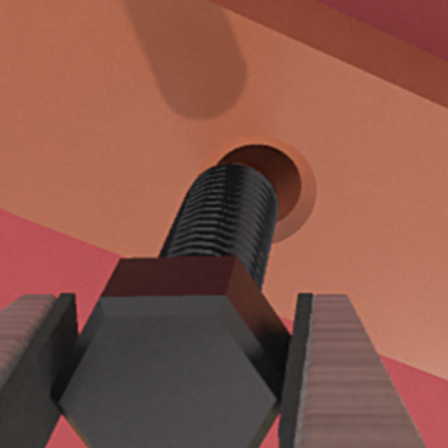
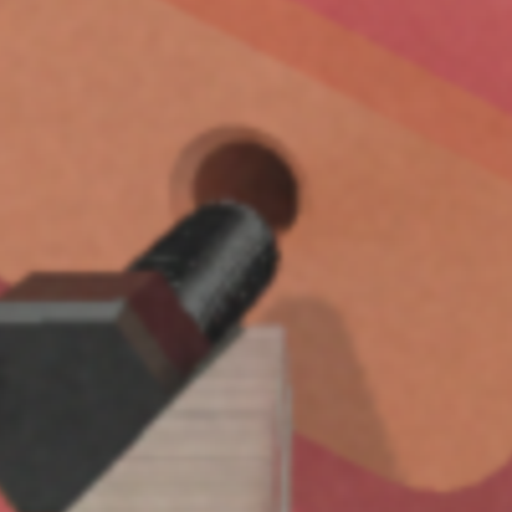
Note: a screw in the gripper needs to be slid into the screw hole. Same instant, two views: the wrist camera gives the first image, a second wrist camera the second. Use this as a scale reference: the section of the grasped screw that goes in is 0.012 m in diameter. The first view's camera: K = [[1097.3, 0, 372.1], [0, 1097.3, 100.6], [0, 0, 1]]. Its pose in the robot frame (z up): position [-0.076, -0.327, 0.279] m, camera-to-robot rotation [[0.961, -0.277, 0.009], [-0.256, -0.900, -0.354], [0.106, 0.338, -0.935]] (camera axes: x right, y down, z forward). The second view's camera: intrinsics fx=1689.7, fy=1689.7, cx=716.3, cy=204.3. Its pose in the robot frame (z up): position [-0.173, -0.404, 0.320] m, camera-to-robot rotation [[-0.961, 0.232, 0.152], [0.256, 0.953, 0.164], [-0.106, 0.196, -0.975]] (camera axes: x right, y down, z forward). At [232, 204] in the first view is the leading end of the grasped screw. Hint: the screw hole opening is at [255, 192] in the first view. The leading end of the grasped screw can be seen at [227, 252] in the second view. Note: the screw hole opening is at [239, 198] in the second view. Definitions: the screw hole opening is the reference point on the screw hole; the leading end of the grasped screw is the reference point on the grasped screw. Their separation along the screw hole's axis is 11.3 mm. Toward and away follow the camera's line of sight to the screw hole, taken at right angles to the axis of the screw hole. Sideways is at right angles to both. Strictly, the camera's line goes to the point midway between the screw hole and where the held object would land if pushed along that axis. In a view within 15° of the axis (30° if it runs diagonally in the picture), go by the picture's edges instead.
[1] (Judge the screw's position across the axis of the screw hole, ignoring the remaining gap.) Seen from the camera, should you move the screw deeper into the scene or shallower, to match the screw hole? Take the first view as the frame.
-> Deeper
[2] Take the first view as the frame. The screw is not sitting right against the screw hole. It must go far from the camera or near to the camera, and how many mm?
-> Far from the camera, by 3.4 mm.
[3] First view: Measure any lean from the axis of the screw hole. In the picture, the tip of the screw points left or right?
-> right
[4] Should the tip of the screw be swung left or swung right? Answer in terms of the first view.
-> It should be swung left.
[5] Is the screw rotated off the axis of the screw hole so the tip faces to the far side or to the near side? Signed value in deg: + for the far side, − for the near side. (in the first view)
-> 3
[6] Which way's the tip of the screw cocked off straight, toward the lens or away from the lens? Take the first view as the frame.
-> Away
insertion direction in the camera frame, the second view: [0.11, -0.20, 0.97]
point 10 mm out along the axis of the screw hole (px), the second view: [203, 216]
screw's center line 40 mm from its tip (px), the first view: [179, 365]
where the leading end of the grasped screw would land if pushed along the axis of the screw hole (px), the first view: [233, 169]
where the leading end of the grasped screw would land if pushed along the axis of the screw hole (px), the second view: [266, 230]
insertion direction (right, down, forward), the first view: [-0.11, -0.34, 0.94]
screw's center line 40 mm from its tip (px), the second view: [92, 390]
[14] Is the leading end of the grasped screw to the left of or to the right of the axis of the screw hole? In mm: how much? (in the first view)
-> left, 3.1 mm
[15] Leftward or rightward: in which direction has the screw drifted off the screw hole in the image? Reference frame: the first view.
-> Leftward
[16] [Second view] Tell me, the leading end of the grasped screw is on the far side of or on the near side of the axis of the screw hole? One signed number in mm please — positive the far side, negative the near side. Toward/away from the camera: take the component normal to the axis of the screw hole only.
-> -0.9
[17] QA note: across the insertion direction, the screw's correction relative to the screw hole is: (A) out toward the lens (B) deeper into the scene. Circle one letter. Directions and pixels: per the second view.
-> B
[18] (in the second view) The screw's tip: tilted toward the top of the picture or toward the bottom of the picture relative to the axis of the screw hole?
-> up
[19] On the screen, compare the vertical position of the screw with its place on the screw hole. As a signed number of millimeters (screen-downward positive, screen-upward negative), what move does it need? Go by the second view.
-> -4.5 mm
